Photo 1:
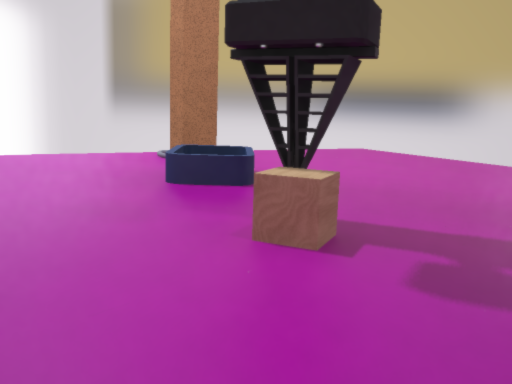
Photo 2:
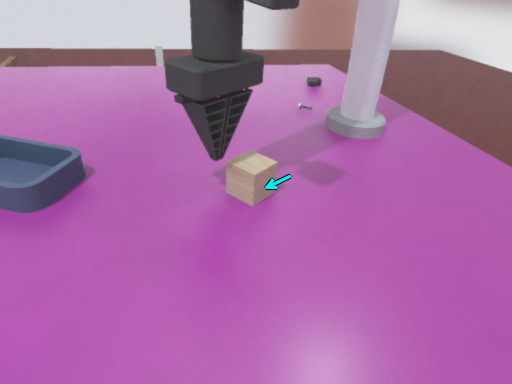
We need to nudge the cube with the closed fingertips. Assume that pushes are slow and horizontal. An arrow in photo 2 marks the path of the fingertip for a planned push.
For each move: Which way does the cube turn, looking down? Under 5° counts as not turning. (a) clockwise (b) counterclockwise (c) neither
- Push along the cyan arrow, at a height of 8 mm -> a
